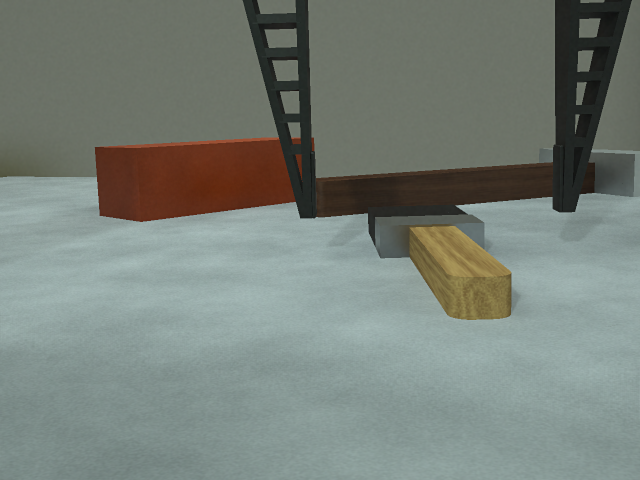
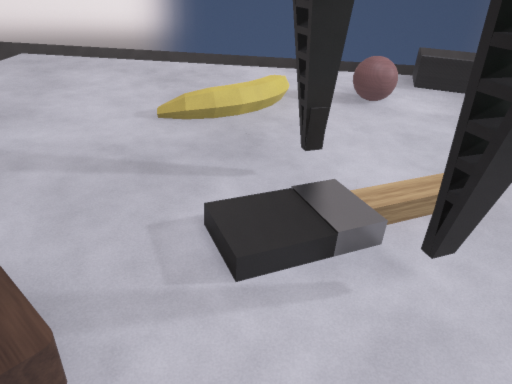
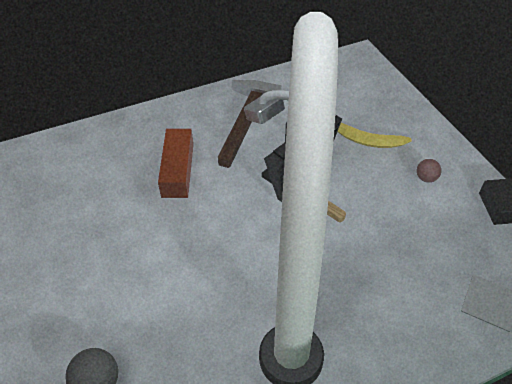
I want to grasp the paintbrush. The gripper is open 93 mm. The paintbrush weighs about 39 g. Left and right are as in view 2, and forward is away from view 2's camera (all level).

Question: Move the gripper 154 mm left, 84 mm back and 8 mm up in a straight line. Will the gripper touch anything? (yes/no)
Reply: no
